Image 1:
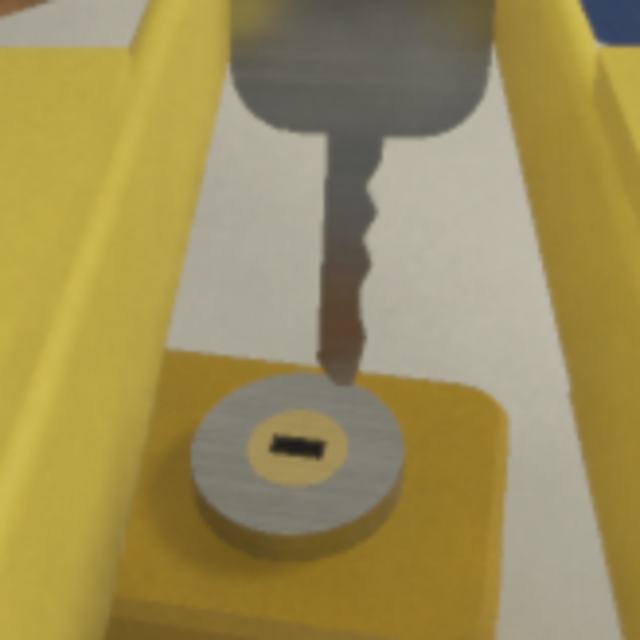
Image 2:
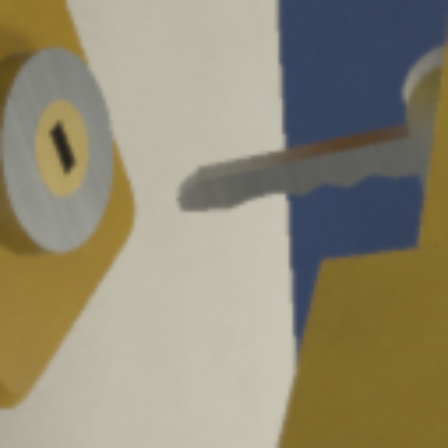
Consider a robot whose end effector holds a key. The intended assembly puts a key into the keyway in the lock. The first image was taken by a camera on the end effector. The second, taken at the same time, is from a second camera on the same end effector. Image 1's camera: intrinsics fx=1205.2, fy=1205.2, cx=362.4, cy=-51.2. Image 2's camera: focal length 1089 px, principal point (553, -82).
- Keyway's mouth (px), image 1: (297, 447)
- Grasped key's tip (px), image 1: (343, 379)
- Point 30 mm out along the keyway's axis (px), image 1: (292, 243)
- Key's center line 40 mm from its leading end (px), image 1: (360, 41)
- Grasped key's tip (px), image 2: (180, 198)
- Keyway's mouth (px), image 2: (62, 147)
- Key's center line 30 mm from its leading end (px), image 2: (415, 148)
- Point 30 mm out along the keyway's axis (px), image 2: (285, 117)
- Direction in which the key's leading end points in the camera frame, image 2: [-0.98, 0.19, -0.09]
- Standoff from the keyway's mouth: 15.7 mm
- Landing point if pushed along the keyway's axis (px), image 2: (62, 213)
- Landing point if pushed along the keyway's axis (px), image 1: (344, 484)
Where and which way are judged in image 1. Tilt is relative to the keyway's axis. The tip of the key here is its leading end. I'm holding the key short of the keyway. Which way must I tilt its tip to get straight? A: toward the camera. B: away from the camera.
B
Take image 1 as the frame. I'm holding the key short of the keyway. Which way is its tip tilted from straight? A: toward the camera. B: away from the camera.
A
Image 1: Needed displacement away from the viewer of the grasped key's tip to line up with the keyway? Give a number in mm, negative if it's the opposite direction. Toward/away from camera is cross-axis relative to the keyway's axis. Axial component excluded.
6.2
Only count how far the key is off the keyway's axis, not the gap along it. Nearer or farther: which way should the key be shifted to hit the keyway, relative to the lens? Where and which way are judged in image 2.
Farther
